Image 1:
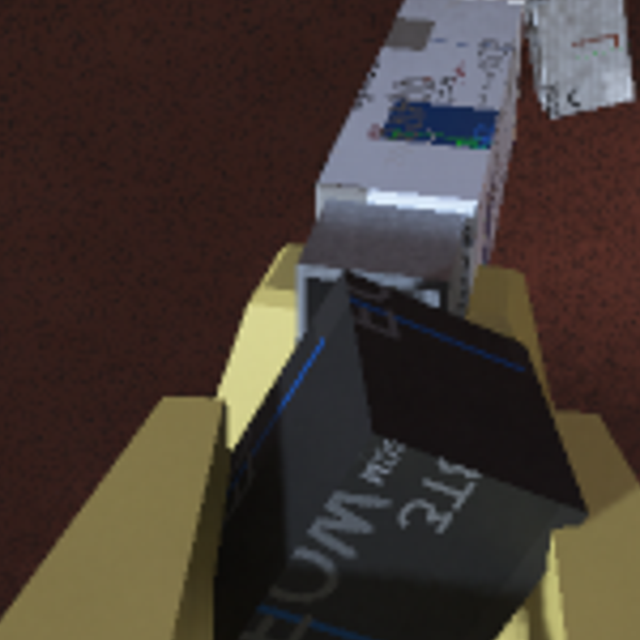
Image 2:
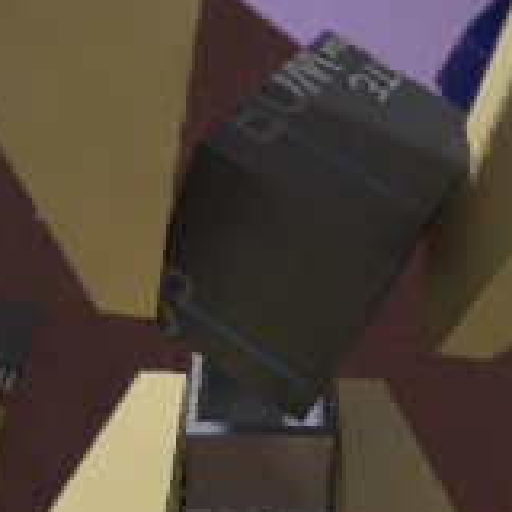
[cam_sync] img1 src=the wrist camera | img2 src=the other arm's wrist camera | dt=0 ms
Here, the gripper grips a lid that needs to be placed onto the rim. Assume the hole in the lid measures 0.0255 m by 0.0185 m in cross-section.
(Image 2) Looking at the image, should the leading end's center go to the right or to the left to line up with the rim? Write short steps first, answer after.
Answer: Leading end at [277, 293], rim at [262, 352]
Gap along the axis ≈ 9.8 mm
Pushed straight on, it lands at [275, 346]
Its miss has a component of 12.9 px to the right
Scale that way ≈ 8.0 px/mm
Offset = 12.9 / 8.0 = 1.6 mm
So: left
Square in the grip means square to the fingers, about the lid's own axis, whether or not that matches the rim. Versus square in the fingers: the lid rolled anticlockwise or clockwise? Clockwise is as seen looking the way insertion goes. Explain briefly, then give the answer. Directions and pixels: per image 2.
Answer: Across its leading end, its midline runs from [203, 244] to [355, 344]
Square in the fingers, that would run from [189, 272] to [363, 313]
So it's rolled about 27° clockwise
So: clockwise
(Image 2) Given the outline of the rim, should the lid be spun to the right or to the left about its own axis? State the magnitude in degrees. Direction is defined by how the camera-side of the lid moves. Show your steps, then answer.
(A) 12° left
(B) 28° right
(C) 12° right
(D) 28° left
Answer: Across its leading end, its midline runs from [203, 244] to [355, 344]
Matched to the rim, that would run from [189, 273] to [363, 313]
So it's rolled about 28° to the left
So: B
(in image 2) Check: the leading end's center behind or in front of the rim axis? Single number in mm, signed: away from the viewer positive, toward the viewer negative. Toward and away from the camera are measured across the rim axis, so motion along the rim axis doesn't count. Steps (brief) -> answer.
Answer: Image 2: leading end at [277, 293], rim at [262, 352]
Image 1: leading end at [368, 411], rim at [369, 364]
Let g be the gap along the axis, d the offset away from image 2's camera, and s the offset to the right in image 2
s ≈ 1.6 mm
In image 2 it looks 6.9 mm out along the axis: 0.63 g + 0.78 d - 0.01 s = 6.9
In image 1 it looks 4.6 mm out along the axis: 0.58 g - 0.79 d - 0.17 s = 4.6
Solving: g = 9.8 mm, d = 1.0 mm
So: 1.0
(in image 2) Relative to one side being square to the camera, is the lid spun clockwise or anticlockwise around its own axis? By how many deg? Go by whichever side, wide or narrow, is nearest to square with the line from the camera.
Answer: clockwise, 9°
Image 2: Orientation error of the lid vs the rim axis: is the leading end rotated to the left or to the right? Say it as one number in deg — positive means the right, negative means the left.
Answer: -16
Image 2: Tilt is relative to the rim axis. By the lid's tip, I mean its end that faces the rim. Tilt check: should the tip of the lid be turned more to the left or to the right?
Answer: right
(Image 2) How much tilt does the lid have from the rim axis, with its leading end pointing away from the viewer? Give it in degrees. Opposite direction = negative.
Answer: 1
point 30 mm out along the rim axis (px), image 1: [311, 549]
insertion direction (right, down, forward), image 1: [0.14, -0.40, 0.91]
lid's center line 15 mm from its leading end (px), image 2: [320, 206]
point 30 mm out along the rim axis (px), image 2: [268, 169]
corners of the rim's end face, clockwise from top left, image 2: [201, 280], [328, 284], [332, 437], [185, 432]
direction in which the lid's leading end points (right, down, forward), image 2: [-0.32, 0.72, 0.62]
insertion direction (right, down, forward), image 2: [-0.04, 0.77, 0.64]
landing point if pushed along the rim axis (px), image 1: [383, 359]
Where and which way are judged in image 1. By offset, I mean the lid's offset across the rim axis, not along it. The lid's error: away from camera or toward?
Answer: Toward the camera.
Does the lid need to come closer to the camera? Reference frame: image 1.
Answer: No.
